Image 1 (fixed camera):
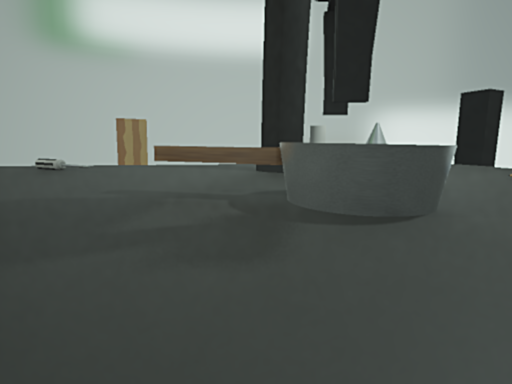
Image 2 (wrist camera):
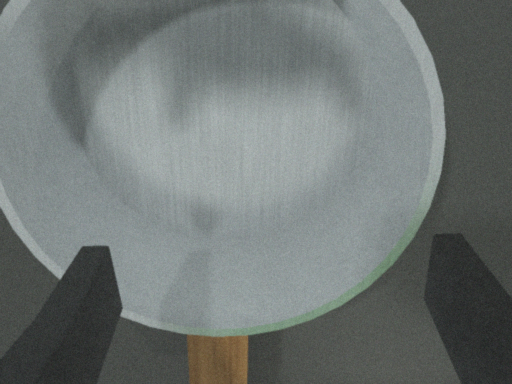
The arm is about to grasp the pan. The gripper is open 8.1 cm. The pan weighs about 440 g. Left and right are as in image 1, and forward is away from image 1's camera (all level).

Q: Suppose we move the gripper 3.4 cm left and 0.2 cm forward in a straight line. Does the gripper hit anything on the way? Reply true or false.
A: false
